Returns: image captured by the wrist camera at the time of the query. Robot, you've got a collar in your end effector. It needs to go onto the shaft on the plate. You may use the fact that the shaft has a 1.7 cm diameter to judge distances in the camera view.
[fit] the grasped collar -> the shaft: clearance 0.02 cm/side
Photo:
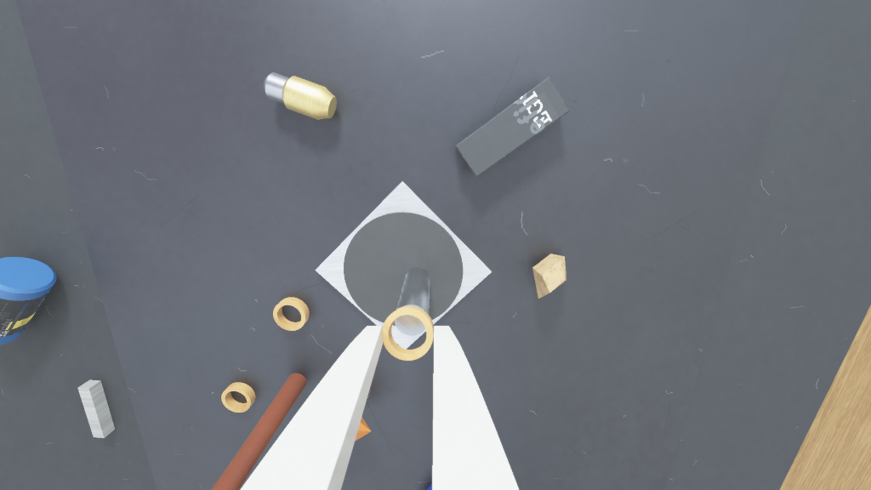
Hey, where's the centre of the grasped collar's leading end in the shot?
[409, 330]
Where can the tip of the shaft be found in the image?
[411, 320]
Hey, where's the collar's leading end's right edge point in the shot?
[434, 335]
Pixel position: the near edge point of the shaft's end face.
[413, 304]
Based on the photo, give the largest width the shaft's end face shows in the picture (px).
34 px
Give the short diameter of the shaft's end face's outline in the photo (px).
31 px
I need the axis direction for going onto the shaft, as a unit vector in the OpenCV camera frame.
[0.00, -0.24, 0.97]
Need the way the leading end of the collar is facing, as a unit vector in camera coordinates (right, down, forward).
[0.08, 0.03, 1.00]
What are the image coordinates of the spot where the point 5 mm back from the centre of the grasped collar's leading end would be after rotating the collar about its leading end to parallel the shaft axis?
[409, 336]
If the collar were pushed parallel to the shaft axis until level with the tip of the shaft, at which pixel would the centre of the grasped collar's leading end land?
[411, 320]
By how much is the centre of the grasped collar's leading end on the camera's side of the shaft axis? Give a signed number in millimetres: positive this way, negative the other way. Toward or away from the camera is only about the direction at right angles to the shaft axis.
-0.1
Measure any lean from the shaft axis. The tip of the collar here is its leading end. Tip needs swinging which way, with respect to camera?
Toward the camera.
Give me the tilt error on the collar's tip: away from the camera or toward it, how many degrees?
Away from the camera, 15°
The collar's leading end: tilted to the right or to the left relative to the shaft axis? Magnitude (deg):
Right, 7 degrees
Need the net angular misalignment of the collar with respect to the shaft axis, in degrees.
16 degrees
